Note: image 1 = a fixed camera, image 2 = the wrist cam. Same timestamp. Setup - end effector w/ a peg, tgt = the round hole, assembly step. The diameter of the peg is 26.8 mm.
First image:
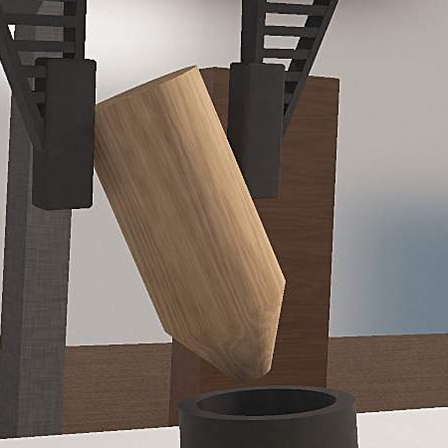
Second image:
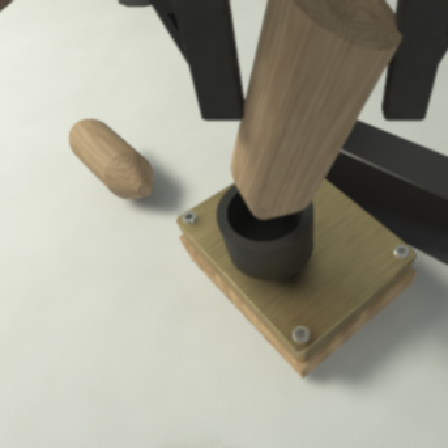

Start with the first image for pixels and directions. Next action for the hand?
Tilt the peg's tail end 19° right and 12° farther from the camera, pivoting on its tip. Shift the peg 2.3 mm right and 3.8 mm closer to the camera. Then guide it straight in.
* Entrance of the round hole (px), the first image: [266, 401]
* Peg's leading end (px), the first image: [253, 373]
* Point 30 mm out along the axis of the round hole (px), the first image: [257, 253]
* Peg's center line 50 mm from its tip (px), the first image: [160, 152]
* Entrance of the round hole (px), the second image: [265, 210]
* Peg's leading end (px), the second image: [261, 210]
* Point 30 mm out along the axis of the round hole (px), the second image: [251, 136]
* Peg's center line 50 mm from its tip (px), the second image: [316, 67]
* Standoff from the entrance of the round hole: 5.1 mm
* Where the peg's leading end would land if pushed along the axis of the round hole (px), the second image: [263, 220]
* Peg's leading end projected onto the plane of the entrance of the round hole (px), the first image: [254, 398]
